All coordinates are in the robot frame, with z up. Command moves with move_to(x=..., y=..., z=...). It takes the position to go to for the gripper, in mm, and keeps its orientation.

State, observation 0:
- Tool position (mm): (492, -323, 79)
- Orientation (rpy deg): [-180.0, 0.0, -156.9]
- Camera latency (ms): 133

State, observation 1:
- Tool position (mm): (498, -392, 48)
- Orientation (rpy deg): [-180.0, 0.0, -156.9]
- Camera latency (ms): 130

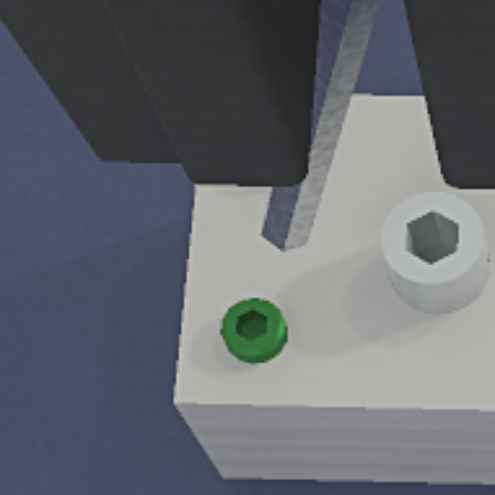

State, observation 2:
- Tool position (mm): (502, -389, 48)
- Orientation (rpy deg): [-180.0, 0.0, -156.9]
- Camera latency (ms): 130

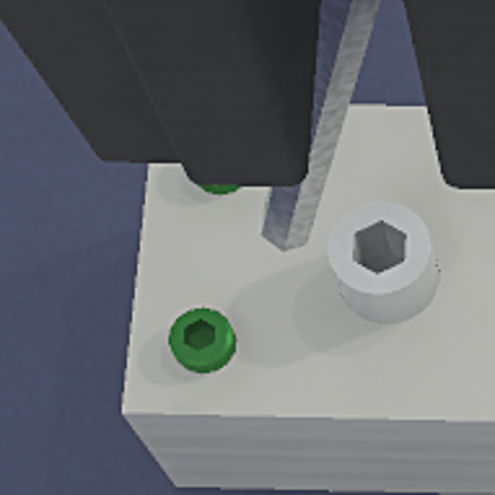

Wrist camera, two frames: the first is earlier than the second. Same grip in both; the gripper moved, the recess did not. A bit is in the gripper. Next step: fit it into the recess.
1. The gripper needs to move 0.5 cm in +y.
move_to(x=502, y=-384, z=48)

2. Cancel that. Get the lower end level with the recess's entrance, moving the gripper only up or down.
move_to(x=502, y=-389, z=40)

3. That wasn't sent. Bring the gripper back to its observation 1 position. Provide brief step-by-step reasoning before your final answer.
Now at (502, -389, 48)
Move by (-4, -3, 0)
x: 502 - 4 = 498
y: -389 - 3 = -392
z: 48 + 0 = 48
=> move_to(x=498, y=-392, z=48)
